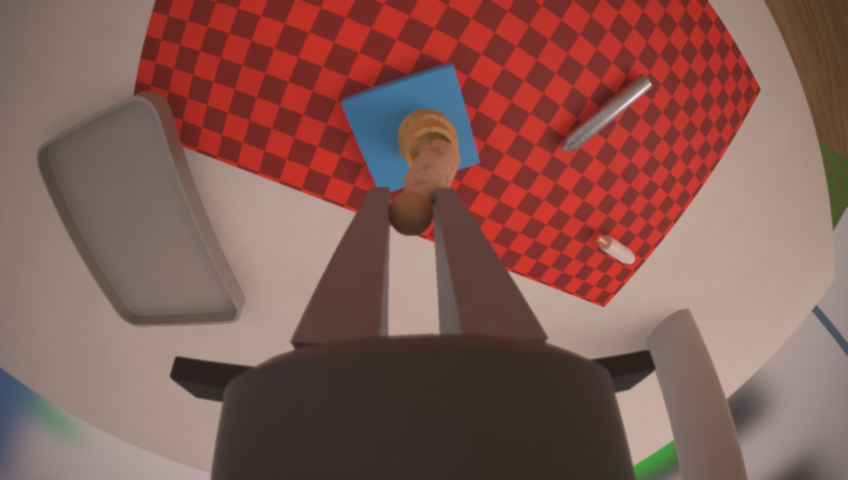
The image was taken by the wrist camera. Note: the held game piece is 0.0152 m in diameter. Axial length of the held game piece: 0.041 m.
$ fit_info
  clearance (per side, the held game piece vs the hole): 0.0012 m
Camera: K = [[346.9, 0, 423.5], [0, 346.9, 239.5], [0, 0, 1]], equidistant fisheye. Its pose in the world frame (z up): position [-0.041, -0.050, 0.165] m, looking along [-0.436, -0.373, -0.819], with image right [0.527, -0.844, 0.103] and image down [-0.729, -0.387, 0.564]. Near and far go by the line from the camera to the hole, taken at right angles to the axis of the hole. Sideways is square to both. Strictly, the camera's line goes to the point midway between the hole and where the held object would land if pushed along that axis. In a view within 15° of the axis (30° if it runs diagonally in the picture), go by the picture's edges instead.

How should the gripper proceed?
Tilt the held game piece's rear end 26° right and 2° towards the camera, pivoting on its leading end. Shift the held game piece 3 mm left and 1 mm away from the camera. Then guide it straight in.
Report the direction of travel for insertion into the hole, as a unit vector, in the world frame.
[0.00, 0.00, -1.00]
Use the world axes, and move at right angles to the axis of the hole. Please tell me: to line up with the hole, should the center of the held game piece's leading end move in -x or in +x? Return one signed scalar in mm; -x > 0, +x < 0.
3
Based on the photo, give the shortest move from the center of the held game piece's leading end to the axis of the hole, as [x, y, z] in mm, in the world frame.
[-2.7, 0.7, 0.0]
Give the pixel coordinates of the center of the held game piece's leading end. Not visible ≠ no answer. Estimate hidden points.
[440, 156]
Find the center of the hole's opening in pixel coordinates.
[432, 152]
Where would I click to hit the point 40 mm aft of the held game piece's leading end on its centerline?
[403, 226]
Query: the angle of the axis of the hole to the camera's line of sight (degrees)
21°
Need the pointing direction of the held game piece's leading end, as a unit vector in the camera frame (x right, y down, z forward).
[0.30, -0.68, 0.67]
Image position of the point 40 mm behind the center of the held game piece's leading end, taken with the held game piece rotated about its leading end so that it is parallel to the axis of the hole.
[462, 208]
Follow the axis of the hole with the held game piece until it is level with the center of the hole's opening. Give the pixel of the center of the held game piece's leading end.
[437, 147]
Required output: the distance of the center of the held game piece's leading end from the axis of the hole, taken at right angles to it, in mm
3 mm
